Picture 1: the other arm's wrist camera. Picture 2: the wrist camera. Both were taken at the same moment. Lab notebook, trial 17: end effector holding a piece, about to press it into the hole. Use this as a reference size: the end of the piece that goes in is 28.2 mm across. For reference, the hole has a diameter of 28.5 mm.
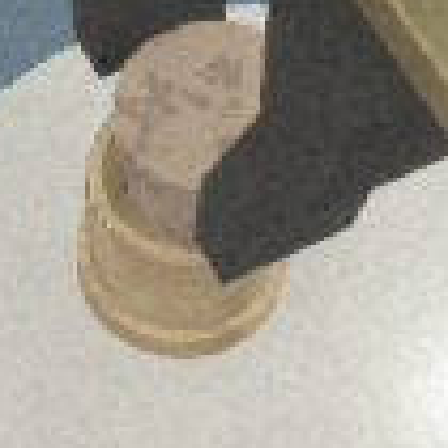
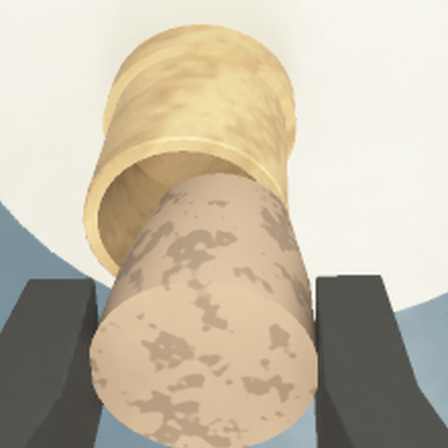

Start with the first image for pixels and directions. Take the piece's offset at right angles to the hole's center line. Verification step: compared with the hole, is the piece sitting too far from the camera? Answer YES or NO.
NO
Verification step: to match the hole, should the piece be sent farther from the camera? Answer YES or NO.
YES
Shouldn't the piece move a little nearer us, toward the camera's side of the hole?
No
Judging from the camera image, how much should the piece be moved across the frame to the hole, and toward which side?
3.6 mm toward the left
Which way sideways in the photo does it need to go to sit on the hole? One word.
left
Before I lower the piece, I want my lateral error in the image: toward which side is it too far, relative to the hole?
The right.
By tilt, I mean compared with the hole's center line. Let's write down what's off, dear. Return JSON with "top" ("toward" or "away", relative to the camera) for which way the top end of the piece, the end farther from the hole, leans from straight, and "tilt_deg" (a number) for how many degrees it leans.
{"top": "away", "tilt_deg": 2}
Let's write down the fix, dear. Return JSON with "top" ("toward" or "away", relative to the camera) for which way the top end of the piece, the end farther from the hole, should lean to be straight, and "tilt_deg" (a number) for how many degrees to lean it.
{"top": "toward", "tilt_deg": 2}
